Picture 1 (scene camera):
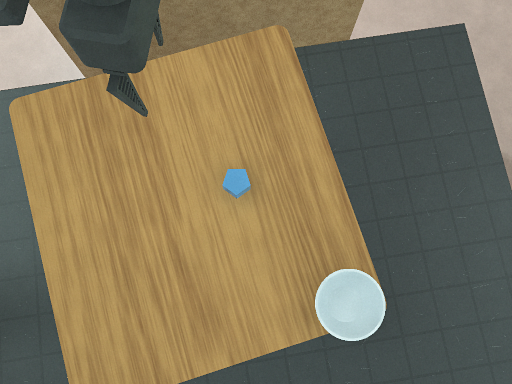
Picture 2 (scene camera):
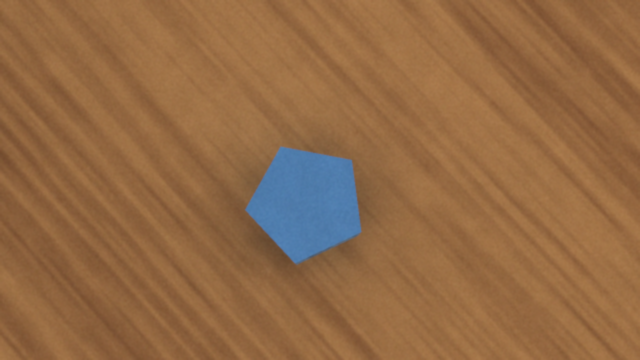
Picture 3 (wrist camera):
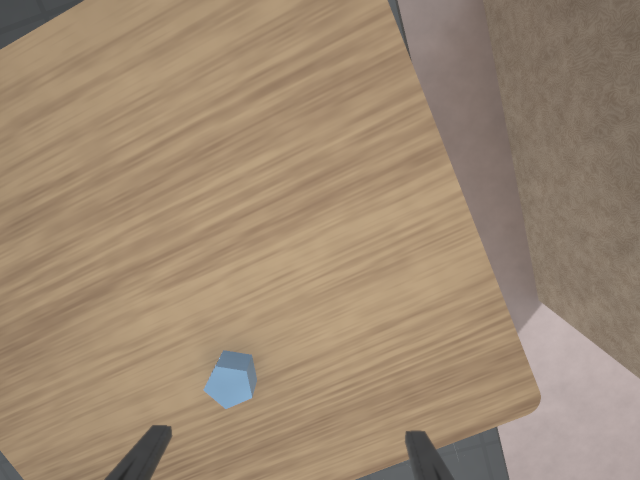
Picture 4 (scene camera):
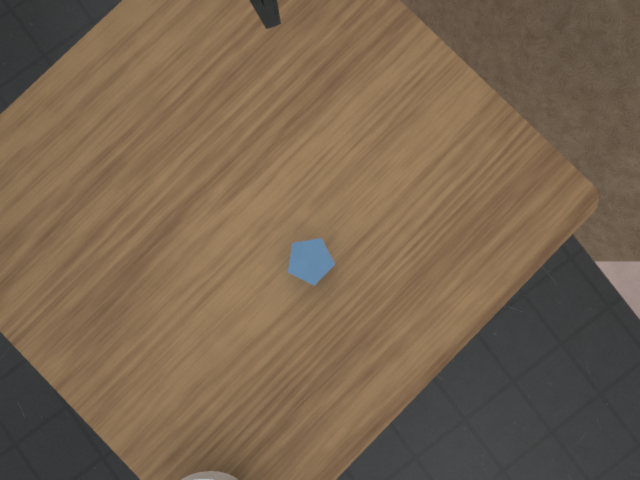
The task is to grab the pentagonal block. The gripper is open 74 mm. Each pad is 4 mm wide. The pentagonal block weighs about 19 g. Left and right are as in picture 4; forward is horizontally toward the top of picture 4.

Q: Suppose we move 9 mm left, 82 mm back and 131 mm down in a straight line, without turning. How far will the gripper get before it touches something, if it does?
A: All the way
